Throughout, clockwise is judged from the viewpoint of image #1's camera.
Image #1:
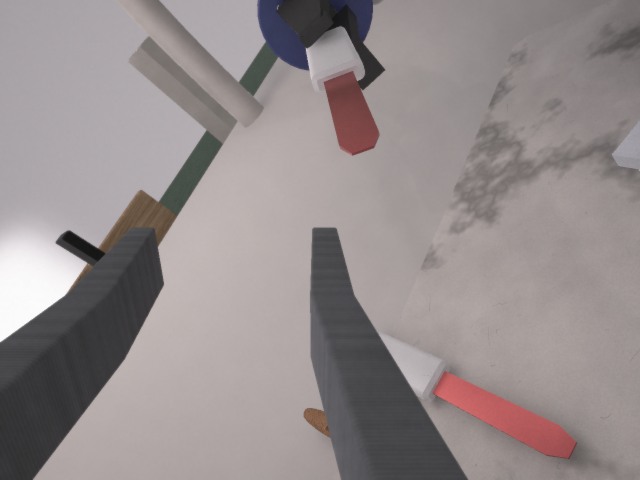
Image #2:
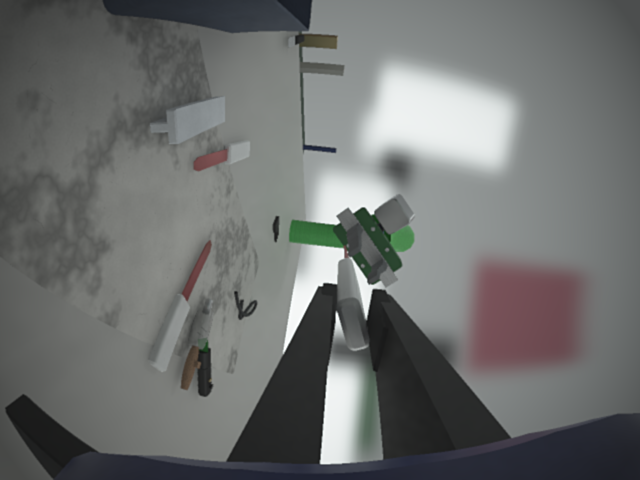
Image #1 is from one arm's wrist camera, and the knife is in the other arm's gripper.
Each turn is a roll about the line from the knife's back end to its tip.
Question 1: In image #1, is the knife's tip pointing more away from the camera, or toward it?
Toward
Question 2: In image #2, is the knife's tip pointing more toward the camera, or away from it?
Away
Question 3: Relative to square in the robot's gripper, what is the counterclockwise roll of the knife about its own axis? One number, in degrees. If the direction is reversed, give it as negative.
-23.1
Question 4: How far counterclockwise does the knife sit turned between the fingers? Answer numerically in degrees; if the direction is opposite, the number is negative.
-23.1
